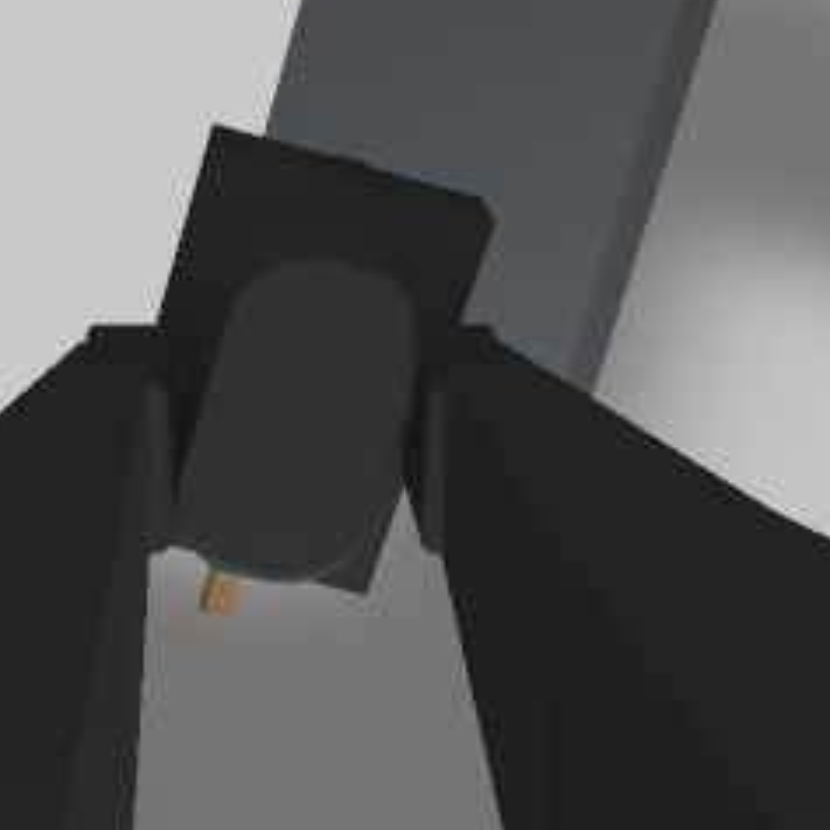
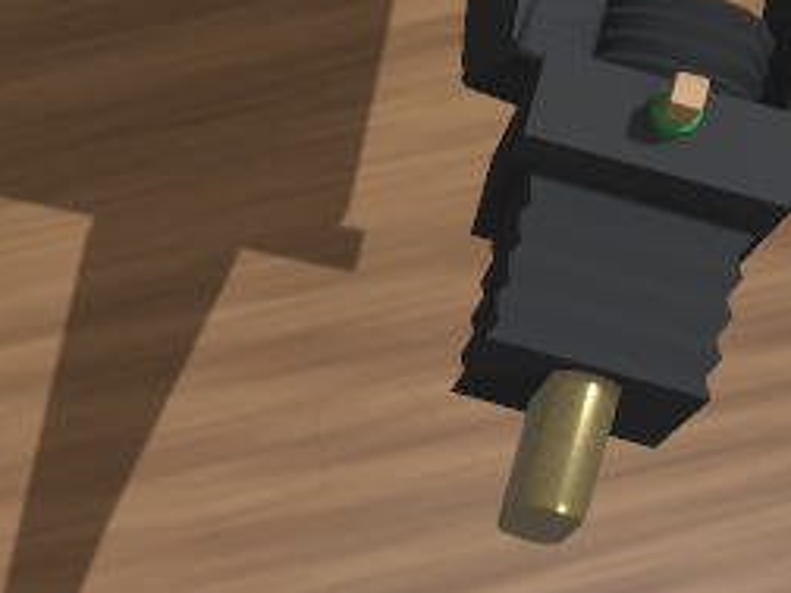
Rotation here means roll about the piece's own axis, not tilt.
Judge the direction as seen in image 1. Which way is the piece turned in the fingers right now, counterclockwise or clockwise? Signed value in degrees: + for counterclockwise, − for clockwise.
-16

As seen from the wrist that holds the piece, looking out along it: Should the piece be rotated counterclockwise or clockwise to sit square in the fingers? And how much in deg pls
Counterclockwise, 16°
